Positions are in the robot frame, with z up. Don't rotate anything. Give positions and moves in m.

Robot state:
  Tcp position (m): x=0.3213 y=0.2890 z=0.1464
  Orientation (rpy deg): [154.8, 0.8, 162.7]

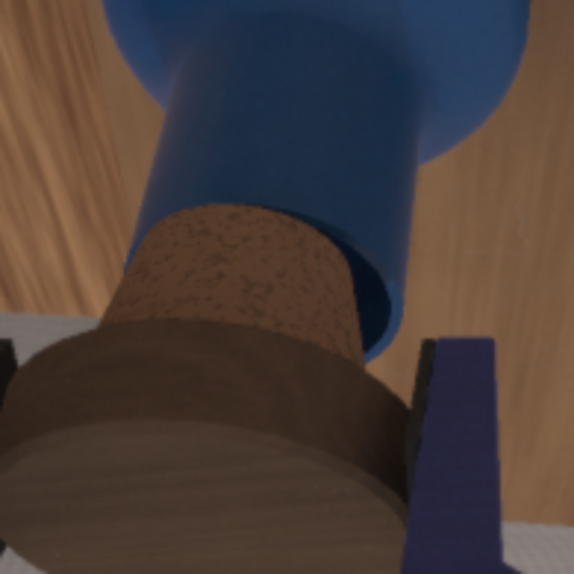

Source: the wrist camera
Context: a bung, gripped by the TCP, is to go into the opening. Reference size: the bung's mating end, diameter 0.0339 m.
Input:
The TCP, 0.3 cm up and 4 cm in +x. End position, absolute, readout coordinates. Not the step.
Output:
x=0.3613 y=0.2890 z=0.1494
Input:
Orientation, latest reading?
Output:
[154.8, 0.8, 162.7]
